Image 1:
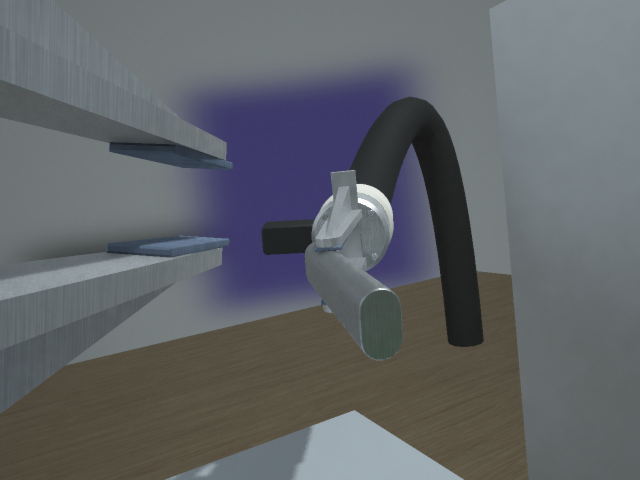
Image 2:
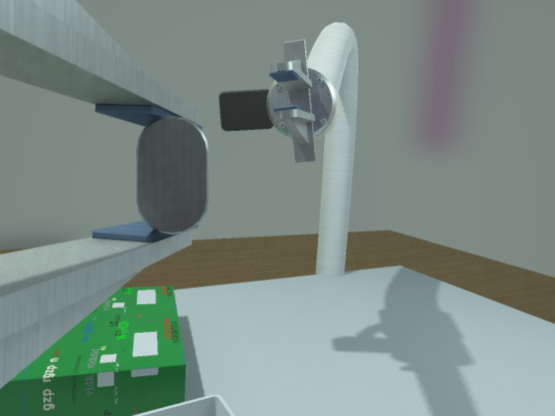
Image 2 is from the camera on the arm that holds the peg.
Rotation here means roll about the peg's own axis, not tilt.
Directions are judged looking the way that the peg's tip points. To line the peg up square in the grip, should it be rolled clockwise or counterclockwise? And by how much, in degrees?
Clockwise, 2.0 degrees

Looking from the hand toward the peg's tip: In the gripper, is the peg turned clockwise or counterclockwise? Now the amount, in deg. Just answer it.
Counterclockwise, 2.0 degrees

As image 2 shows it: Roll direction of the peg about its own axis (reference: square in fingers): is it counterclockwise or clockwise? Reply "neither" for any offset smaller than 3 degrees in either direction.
neither

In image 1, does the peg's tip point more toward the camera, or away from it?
Toward
